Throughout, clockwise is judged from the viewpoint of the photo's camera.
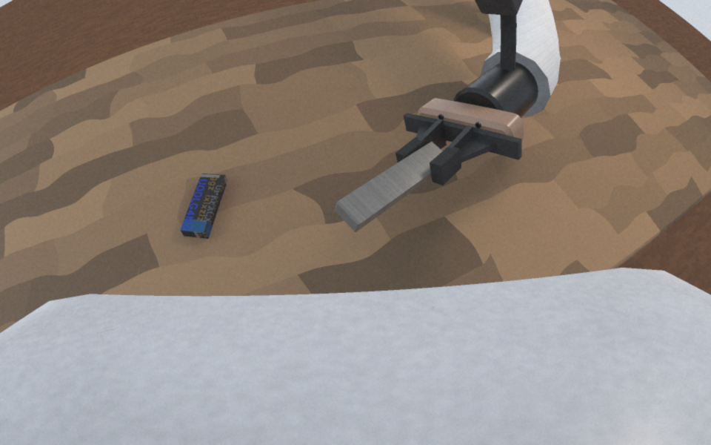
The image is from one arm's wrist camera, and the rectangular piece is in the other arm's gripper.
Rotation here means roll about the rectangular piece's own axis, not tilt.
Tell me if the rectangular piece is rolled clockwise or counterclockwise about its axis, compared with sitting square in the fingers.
clockwise
